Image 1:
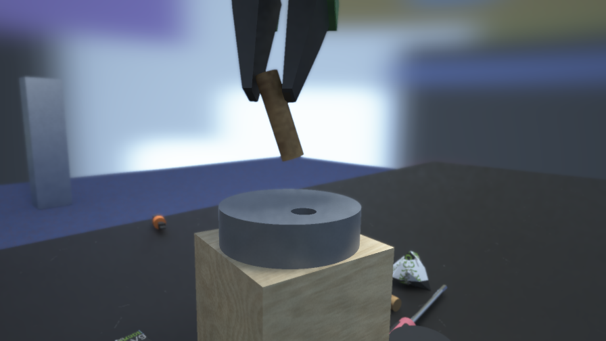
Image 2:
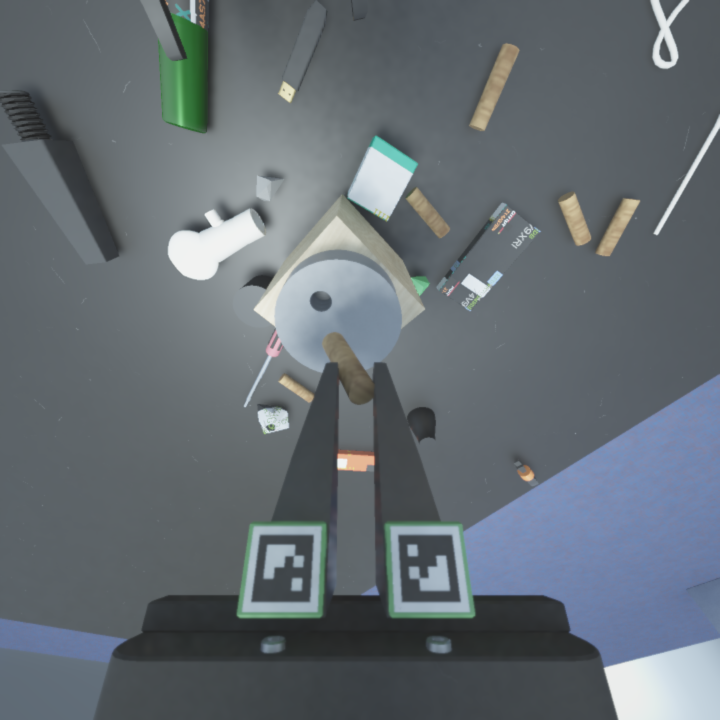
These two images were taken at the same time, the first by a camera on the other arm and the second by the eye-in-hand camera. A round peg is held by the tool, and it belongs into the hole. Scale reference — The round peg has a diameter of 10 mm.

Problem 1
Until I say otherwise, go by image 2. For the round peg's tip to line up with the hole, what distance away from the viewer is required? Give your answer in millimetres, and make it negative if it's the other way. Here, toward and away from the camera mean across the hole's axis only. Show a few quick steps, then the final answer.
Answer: Image 2: leading end at (333, 342), hole at (320, 301)
Image 1: leading end at (293, 157), hole at (303, 211)
Let g be the gap along the axis, d the offset away from image 2's camera, and s the offset to the right in image 2
s ≈ 8.3 mm
In image 2 it looks 15.8 mm out along the axis: 0.4 g + 0.91 d - 0.06 s = 15.8
In image 1 it looks 22.8 mm out along the axis: 0.96 g + 0.25 d + 0.09 s = 22.8
Solving: g = 20.7 mm, d = 8.8 mm
=> -8.8
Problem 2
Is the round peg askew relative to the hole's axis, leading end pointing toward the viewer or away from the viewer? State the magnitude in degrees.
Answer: Away, 5°
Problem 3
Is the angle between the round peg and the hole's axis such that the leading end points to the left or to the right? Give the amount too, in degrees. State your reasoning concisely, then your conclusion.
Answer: Leading end at (333, 342)
30 mm back along its center line: (355, 381)
If it were straight, that would be at (329, 385)
The difference has a component of 25.9 px to the right
At about 2.81 px/mm, that's 25.9 / 2.81 = 9.2 mm
Its tail end leans asin(9.2 / 30) = 18° that way, so its leading end points to the left
=> Left, 18°
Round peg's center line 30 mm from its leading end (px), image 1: (271, 90)
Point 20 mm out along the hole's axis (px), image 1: (304, 163)
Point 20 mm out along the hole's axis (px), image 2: (316, 320)
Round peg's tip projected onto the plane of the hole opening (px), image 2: (335, 321)
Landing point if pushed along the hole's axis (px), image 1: (292, 204)
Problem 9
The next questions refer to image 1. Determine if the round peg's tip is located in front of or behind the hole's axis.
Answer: Behind
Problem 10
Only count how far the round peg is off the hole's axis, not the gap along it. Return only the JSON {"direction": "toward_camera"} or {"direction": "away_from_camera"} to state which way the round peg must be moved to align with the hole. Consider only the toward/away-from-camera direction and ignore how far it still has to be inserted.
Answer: {"direction": "toward_camera"}
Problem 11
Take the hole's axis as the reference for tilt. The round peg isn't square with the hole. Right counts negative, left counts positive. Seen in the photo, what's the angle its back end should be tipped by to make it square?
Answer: -18°
